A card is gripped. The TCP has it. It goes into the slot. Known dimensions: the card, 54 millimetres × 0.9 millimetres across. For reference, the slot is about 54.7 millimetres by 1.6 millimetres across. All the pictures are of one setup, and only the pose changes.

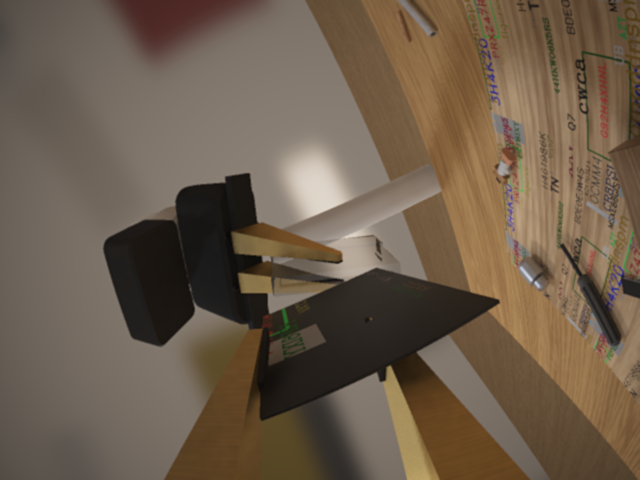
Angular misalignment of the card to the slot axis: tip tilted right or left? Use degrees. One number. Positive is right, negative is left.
-7.2
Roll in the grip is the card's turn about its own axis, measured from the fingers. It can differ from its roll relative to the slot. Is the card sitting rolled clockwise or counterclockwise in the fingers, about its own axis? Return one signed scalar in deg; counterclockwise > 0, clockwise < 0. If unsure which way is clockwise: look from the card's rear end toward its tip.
16.8
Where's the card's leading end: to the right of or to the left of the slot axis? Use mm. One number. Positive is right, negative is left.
-9.2
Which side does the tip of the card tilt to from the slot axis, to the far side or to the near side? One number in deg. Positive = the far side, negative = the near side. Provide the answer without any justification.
11.9
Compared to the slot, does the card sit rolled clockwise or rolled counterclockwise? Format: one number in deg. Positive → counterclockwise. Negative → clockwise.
15.6
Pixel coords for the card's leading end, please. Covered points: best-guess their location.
(320, 293)
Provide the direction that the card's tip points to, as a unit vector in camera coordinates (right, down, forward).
[-0.15, 0.00, 0.99]

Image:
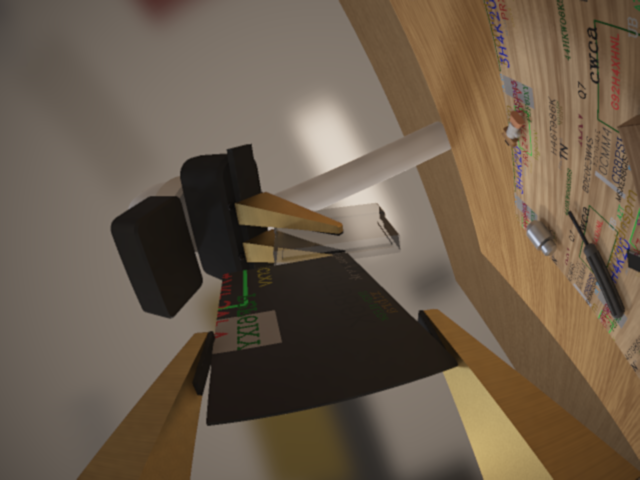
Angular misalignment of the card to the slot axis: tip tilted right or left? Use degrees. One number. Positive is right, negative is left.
-9.2
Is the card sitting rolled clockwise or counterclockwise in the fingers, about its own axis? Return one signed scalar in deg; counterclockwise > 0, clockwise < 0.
1.4
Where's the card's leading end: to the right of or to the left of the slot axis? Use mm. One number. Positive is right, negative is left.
-24.0
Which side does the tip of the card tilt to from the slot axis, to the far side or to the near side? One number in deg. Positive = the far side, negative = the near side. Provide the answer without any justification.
6.2
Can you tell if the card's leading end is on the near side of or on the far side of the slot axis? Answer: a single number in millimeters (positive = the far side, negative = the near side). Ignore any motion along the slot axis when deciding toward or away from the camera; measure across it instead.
-6.8
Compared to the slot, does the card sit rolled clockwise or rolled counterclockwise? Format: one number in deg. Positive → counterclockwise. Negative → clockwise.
-1.3
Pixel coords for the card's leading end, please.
(286, 264)
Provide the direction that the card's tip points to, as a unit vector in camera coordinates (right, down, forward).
[-0.21, -0.25, 0.94]

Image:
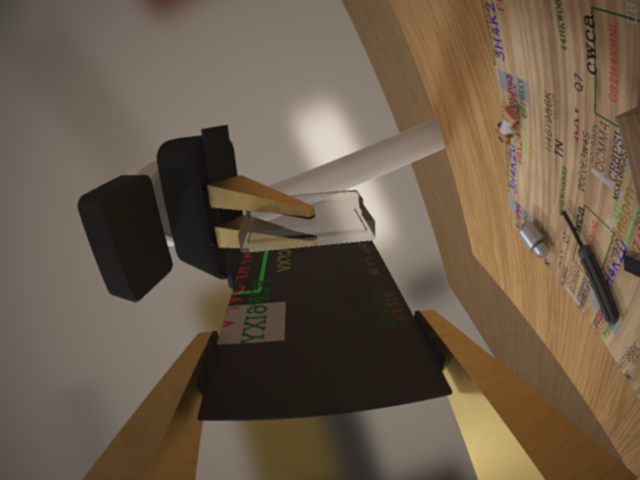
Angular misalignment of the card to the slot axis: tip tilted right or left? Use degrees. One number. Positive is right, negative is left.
0.0
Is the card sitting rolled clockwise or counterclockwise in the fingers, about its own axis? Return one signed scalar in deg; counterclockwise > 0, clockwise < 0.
0.0
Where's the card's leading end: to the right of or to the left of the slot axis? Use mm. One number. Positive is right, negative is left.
0.0
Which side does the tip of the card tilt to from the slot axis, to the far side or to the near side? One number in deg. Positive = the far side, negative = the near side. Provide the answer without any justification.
0.0
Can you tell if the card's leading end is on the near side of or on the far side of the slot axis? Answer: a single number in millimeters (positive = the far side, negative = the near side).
0.0
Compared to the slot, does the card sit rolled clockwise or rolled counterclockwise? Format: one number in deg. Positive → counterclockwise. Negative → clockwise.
0.0
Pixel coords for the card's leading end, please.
(308, 247)
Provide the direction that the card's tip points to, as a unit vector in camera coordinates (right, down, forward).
[-0.07, -0.37, 0.93]

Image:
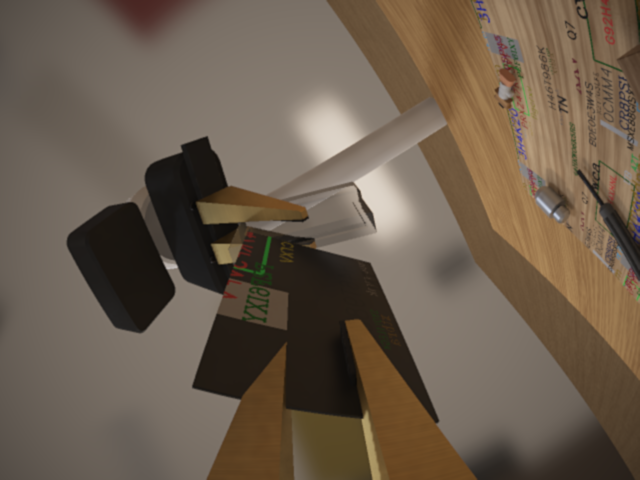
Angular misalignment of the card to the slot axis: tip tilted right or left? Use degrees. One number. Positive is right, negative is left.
0.3
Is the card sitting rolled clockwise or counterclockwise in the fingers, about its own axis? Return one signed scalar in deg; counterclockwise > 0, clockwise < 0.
-21.4
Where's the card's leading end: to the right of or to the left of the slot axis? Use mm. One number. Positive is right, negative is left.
3.2
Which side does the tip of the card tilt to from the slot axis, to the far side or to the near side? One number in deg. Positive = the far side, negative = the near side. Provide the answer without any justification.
0.4
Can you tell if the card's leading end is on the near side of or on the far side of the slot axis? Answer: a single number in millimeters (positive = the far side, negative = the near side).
3.4
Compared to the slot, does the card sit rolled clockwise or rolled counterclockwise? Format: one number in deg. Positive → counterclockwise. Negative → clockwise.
-30.6
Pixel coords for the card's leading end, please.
(310, 248)
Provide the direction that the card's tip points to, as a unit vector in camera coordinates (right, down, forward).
[-0.06, -0.37, 0.93]

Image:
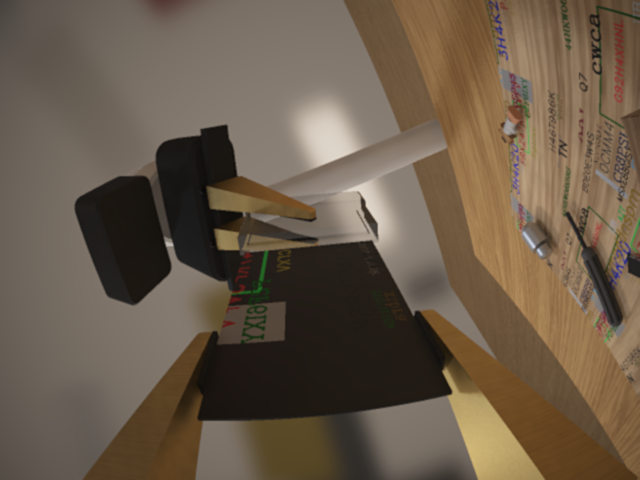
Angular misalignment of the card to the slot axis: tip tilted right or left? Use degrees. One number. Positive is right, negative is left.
-0.2
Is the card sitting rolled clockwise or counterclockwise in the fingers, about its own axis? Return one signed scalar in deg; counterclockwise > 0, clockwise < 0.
0.0
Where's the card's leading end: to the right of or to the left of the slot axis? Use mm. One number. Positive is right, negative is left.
-0.3
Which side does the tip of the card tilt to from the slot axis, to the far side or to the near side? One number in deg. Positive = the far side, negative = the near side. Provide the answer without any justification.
0.1
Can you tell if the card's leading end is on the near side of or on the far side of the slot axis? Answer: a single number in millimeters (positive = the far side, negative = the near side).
0.0
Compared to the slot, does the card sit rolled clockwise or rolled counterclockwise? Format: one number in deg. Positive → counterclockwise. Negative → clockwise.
0.0
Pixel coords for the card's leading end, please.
(308, 247)
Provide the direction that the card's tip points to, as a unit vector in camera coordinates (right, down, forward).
[-0.07, -0.37, 0.93]

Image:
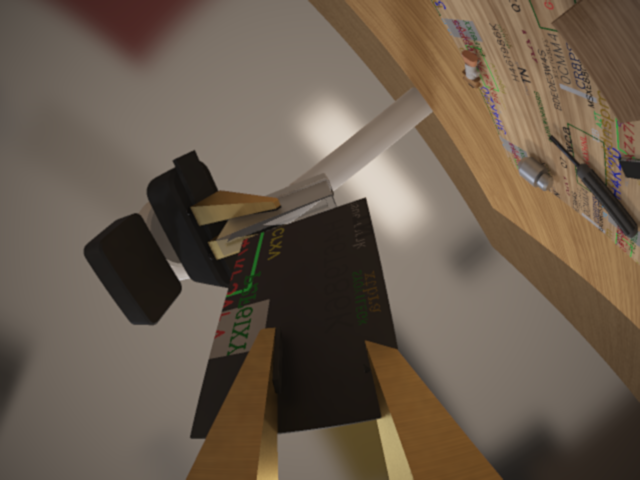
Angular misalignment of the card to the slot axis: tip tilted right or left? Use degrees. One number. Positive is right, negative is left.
1.9
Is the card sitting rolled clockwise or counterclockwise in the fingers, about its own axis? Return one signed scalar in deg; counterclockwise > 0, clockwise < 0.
18.7
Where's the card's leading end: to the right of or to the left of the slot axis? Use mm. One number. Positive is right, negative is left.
11.2
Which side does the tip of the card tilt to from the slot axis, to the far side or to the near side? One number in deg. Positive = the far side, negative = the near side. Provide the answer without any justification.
-15.0
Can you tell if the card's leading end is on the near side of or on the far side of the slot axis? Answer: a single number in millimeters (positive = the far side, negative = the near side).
-13.3
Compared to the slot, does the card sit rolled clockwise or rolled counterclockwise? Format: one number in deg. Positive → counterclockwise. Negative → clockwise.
1.7
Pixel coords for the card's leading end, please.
(301, 219)
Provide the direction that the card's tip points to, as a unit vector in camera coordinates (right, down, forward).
[0.00, -0.58, 0.81]

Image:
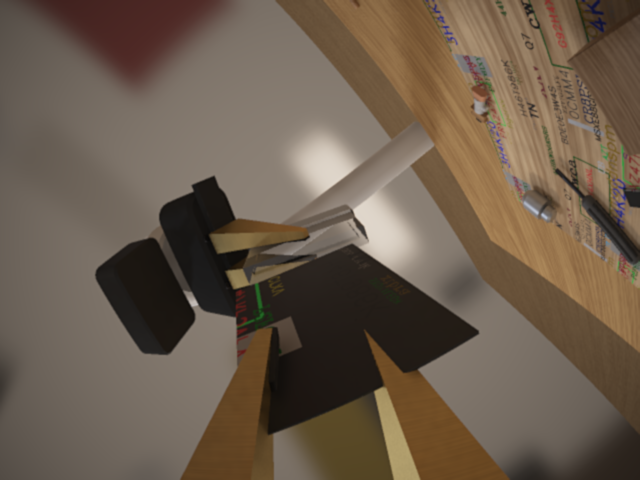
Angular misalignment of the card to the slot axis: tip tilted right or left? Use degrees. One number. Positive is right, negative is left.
-8.7
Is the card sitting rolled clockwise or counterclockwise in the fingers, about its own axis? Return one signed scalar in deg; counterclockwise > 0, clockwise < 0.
14.7
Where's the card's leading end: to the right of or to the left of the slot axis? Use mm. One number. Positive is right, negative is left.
-5.4
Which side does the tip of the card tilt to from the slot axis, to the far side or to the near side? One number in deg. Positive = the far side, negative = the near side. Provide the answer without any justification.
2.2
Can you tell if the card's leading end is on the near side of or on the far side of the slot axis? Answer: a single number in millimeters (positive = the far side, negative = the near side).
-1.7
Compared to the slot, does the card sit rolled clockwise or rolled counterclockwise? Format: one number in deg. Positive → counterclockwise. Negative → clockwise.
0.1
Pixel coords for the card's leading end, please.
(295, 268)
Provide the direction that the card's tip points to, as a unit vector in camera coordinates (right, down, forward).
[-0.23, -0.21, 0.95]

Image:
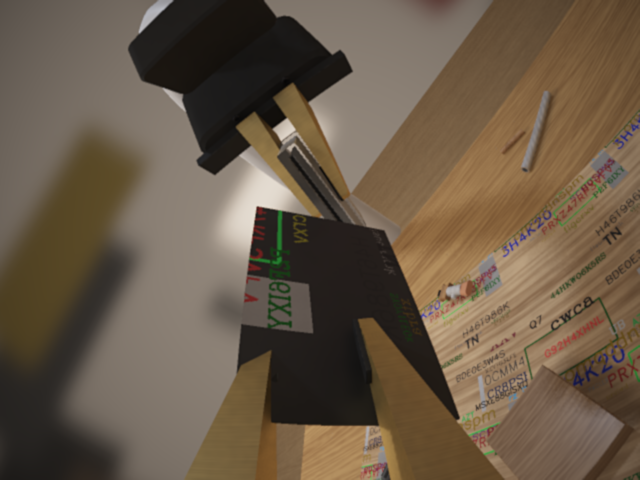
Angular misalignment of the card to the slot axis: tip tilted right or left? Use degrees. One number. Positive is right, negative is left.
-0.4
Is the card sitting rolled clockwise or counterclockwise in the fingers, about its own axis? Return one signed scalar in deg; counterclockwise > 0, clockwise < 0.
-18.8
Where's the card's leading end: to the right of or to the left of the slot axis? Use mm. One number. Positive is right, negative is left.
-3.6
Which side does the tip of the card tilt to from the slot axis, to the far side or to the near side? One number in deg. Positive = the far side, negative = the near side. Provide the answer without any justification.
-11.6
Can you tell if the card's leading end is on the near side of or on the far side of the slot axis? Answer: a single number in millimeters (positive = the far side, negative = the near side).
0.5
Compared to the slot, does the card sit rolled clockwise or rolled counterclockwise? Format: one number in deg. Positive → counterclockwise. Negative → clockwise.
39.4
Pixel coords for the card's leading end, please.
(322, 218)
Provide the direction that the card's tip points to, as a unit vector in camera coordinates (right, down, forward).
[-0.09, -0.56, 0.82]
